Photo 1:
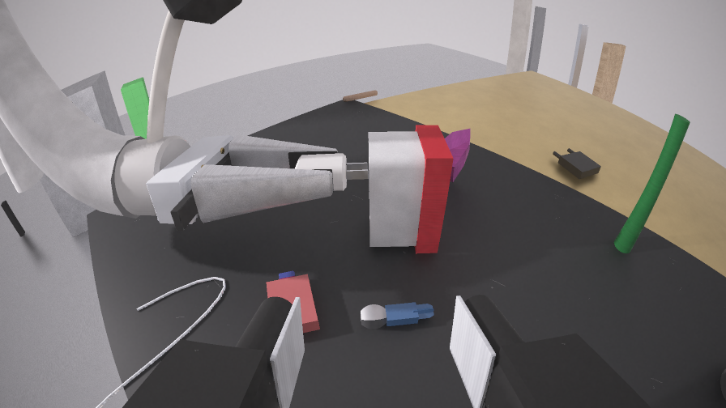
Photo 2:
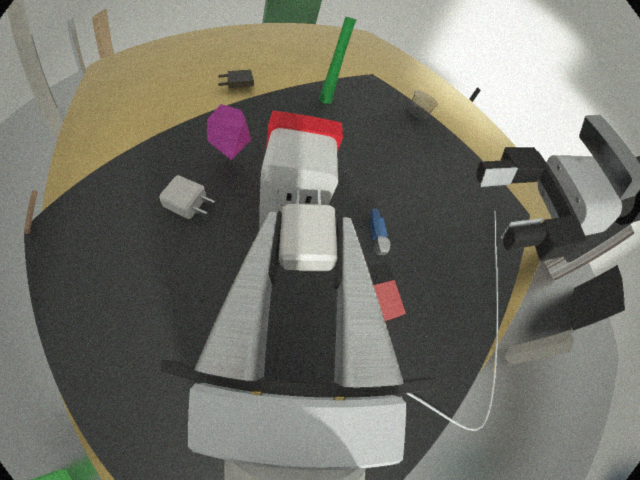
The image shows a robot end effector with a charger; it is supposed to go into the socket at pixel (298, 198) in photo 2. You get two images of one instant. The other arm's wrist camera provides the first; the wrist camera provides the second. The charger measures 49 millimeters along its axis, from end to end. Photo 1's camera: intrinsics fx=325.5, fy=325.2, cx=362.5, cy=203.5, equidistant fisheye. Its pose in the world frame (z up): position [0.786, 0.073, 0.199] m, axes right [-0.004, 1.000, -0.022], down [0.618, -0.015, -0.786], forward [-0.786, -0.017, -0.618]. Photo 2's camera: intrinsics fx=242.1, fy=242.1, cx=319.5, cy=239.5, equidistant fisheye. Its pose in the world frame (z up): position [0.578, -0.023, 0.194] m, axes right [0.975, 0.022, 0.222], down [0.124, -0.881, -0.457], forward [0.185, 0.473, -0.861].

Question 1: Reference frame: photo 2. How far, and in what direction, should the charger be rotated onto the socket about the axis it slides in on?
8 degrees clockwise
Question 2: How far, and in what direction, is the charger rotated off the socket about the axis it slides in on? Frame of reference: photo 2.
8 degrees counterclockwise
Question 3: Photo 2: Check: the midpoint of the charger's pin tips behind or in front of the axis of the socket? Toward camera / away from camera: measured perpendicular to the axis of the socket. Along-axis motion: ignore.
In front
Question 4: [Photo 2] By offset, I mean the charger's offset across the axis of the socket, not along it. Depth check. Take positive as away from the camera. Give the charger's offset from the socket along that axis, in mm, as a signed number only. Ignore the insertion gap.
-9
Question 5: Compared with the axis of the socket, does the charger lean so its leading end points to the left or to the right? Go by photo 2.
Left
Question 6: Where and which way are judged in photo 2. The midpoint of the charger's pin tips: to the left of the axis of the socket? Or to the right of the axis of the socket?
Right
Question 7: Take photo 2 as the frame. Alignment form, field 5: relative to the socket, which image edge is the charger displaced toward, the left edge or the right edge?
Right edge
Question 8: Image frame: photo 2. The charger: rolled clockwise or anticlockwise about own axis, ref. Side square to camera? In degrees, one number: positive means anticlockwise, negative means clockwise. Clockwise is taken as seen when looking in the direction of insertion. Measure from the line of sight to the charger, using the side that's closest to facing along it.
-2
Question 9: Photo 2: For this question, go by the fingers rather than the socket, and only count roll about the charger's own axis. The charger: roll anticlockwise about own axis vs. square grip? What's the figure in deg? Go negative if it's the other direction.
0
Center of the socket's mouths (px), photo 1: [369, 177]
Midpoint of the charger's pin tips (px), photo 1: [368, 170]
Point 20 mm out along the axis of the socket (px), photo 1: [341, 178]
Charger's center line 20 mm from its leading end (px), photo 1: [339, 171]
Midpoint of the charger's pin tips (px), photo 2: [308, 191]
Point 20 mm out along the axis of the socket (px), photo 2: [296, 224]
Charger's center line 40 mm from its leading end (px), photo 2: [308, 249]
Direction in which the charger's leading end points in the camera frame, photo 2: [-0.01, -0.88, 0.47]
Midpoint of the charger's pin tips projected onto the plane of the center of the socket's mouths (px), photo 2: [308, 190]
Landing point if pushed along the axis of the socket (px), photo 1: [369, 170]
